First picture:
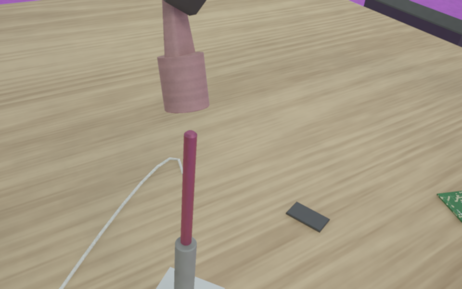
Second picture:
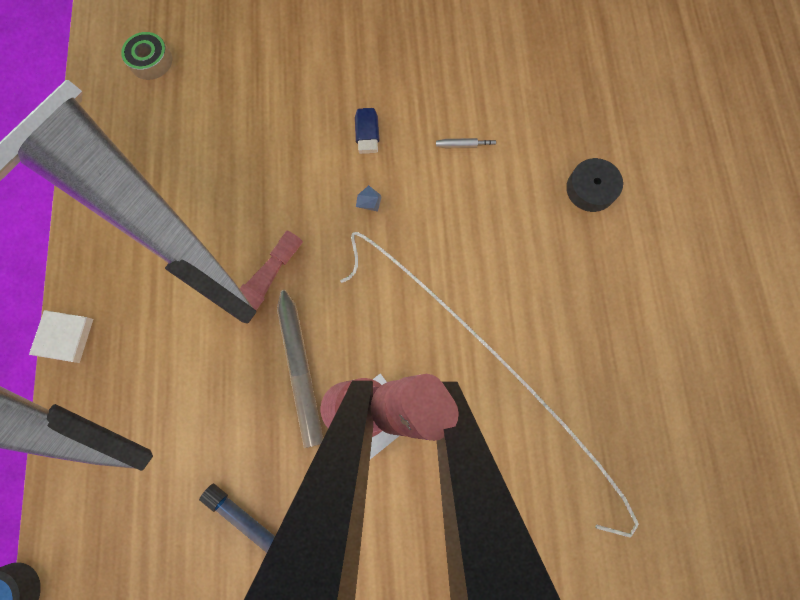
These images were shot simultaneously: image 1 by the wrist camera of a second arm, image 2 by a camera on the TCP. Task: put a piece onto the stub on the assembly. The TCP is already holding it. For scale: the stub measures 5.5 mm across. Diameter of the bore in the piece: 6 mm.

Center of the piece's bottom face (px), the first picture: (187, 108)
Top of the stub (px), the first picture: (190, 132)
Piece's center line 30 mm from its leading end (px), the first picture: (176, 27)
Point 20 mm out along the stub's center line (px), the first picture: (192, 89)
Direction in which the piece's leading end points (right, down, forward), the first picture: [0.10, 0.95, 0.28]
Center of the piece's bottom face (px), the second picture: (346, 408)
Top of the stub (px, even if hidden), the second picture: (355, 417)
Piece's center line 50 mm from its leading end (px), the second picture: (400, 407)
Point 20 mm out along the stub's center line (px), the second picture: (349, 417)
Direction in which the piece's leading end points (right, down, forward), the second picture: [-0.36, 0.21, 0.91]
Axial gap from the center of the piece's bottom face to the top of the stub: 13 mm
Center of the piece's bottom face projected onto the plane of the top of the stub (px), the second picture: (350, 408)
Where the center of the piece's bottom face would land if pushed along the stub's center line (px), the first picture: (186, 136)
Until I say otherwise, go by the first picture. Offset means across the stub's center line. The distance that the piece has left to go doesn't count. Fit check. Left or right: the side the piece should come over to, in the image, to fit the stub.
Right
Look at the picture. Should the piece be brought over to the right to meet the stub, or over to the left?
right
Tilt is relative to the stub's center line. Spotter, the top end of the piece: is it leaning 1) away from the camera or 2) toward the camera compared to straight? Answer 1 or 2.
1
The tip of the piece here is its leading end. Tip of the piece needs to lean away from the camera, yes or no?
Yes
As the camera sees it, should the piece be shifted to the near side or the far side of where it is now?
the far side
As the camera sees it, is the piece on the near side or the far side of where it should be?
the near side
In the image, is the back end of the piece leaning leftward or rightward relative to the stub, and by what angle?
Leftward, 9°
